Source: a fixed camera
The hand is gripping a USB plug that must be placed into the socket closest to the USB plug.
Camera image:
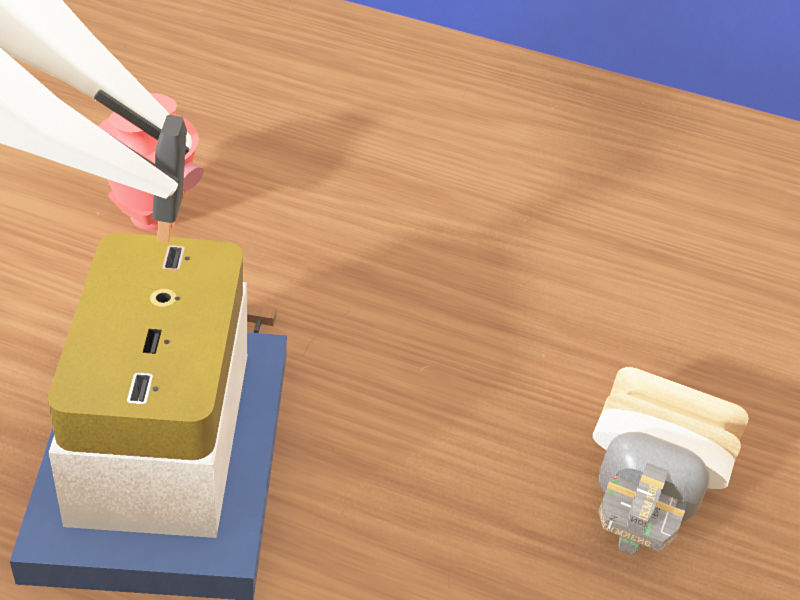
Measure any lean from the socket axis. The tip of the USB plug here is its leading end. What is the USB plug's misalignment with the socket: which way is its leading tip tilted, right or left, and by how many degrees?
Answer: Left, 5 degrees
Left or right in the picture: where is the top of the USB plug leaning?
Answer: Right
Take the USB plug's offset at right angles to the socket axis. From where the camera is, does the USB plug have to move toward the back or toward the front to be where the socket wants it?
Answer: front
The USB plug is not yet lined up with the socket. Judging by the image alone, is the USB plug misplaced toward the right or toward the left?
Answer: Toward the left
